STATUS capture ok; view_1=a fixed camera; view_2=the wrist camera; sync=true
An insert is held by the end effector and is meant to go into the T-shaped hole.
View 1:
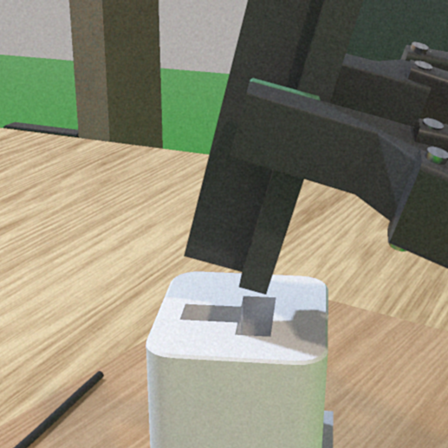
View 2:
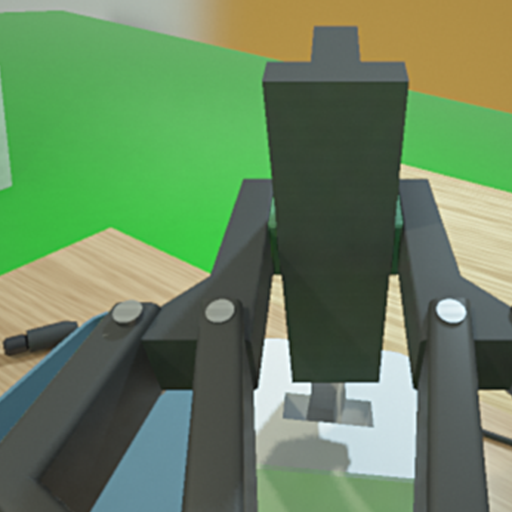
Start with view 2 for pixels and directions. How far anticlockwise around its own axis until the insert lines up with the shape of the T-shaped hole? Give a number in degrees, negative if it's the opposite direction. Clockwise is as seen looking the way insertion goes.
0

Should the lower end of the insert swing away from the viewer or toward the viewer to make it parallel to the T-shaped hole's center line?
toward
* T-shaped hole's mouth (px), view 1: [227, 313]
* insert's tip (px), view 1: [228, 259]
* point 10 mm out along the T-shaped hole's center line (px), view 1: [227, 280]
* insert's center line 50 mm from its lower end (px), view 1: [278, 85]
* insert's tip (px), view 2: [335, 345]
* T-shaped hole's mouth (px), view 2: [328, 388]
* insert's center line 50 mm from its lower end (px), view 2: [335, 212]
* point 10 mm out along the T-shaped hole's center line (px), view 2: [333, 362]
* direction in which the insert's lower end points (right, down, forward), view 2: [0.00, 0.78, 0.63]
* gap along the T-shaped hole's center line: 16.4 mm
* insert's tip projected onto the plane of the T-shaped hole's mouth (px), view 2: [326, 388]
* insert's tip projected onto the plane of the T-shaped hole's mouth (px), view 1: [227, 314]

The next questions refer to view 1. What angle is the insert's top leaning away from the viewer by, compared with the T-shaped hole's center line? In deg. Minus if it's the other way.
-11

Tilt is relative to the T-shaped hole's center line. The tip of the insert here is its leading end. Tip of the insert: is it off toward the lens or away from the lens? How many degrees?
Away from the lens, 11°

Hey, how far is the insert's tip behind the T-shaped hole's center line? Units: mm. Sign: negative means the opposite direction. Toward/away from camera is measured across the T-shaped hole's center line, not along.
-0.4
